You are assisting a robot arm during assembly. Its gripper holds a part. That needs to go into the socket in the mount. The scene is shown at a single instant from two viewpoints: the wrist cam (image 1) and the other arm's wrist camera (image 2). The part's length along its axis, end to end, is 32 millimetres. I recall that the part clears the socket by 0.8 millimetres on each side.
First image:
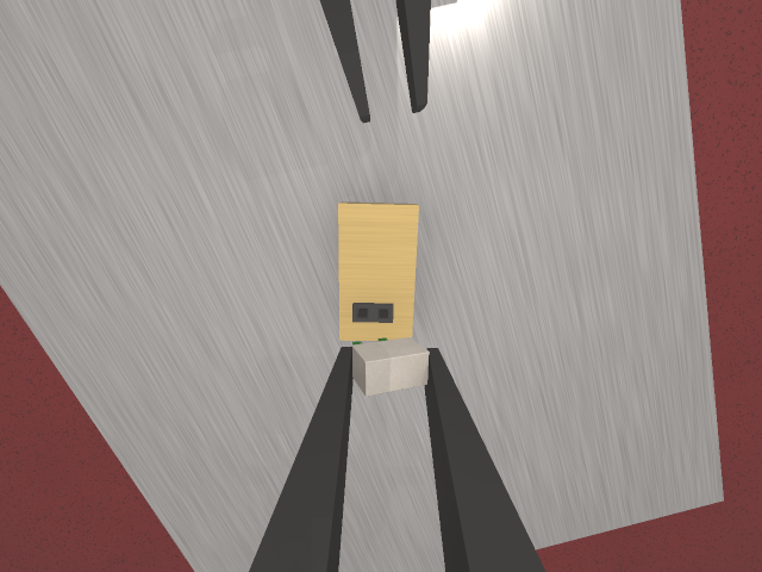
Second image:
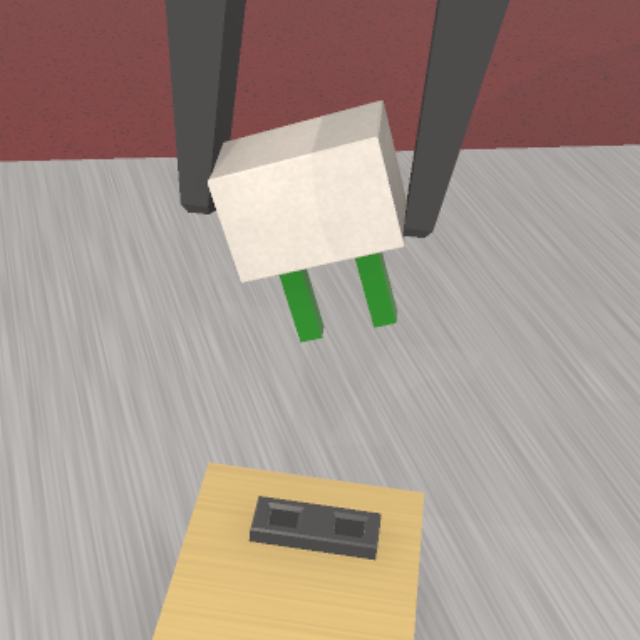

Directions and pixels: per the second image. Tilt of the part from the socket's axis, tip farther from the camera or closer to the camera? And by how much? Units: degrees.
4° farther

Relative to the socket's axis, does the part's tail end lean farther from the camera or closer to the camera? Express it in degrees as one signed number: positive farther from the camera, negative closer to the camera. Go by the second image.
-4
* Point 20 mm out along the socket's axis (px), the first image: x=372, y=328
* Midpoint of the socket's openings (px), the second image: x=316, y=520
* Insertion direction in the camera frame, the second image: [-0.03, 0.78, 0.63]
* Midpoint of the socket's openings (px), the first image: x=373, y=313

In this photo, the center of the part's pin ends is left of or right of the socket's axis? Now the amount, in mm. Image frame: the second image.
0.9 mm right

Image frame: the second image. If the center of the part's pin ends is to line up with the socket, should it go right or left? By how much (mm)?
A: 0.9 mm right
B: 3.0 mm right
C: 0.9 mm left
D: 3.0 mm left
C

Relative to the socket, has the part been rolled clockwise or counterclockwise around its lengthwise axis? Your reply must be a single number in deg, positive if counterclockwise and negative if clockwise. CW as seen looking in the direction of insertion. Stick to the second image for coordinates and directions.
0
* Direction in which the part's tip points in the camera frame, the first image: [-0.37, -0.18, 0.91]
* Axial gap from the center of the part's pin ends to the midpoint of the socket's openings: 39.1 mm
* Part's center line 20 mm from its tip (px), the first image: x=386, y=361
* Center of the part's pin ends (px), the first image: x=369, y=343

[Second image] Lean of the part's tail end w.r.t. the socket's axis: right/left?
Left

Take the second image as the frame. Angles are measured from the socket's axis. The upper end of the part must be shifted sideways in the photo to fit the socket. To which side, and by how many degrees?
Right, 21°
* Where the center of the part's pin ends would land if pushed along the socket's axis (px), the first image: x=371, y=312
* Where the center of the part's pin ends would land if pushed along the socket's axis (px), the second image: x=321, y=522
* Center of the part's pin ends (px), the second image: x=348, y=327
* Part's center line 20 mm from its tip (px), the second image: x=316, y=214
